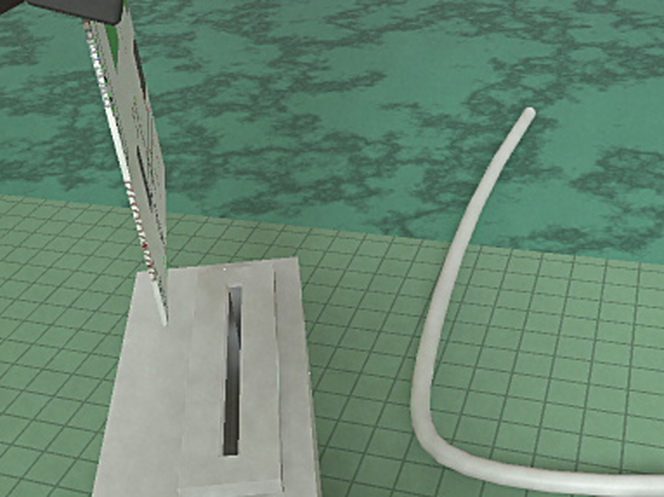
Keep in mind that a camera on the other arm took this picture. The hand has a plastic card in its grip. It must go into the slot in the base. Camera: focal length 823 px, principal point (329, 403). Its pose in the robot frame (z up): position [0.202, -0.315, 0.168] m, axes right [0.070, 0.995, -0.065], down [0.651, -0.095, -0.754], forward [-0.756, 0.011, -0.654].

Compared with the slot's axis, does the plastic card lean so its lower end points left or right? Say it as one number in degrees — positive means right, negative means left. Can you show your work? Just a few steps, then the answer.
Lower end at (164, 238)
30 mm back along its center line: (128, 91)
If it were straight, that would be at (130, 85)
The difference has a component of 2.3 px left
At about 5.92 px/mm, that's 2.3 / 5.92 = 0.4 mm
Its upper end leans asin(0.4 / 30) = 1° that way, so its lower end points right
=> 1
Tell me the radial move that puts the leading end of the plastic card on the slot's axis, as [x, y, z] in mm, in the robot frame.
[10.3, 10.5, 0.0]
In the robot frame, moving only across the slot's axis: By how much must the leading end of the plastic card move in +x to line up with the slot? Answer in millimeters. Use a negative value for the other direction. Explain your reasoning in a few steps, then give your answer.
Move right ≈ 8.7 mm, along [-0.16, 0.99, 0.00]
Move away from the camera ≈ -11.9 mm, along [-0.99, -0.16, 0.00]
x: 8.7 × -0.16 + -11.9 × -0.99 = 10.4 mm
=> 10.4
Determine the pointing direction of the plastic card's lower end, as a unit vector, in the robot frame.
[-0.09, 0.00, -1.00]
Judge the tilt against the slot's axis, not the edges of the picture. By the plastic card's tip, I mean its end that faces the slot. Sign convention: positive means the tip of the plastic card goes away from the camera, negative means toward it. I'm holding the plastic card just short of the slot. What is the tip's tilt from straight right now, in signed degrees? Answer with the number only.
5
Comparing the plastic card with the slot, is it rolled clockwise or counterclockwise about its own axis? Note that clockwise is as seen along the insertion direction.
Counterclockwise
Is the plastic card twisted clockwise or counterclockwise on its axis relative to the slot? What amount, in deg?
Counterclockwise, 4°
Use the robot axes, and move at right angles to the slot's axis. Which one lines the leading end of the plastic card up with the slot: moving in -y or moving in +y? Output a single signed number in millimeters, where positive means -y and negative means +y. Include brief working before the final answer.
Move right ≈ 8.7 mm, along [-0.16, 0.99, 0.00]
Move away from the camera ≈ -11.9 mm, along [-0.99, -0.16, 0.00]
y: 8.7 × 0.99 + -11.9 × -0.16 = 10.5 mm
=> -10.5
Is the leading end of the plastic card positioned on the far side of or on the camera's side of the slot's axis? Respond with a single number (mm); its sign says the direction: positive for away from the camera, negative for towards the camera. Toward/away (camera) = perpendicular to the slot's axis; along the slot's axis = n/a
11.9
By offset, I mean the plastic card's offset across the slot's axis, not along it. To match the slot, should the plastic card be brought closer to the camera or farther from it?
Closer
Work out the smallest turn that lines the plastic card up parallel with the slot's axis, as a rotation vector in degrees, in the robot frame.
[0, -5, 0]
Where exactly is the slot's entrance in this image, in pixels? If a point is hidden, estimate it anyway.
(233, 358)
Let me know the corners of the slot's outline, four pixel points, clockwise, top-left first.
(229, 285), (241, 284), (238, 452), (222, 454)
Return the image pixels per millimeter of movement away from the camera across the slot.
2.9
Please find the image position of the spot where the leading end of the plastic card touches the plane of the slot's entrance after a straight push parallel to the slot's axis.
(185, 333)
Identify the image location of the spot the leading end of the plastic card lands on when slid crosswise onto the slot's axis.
(215, 261)
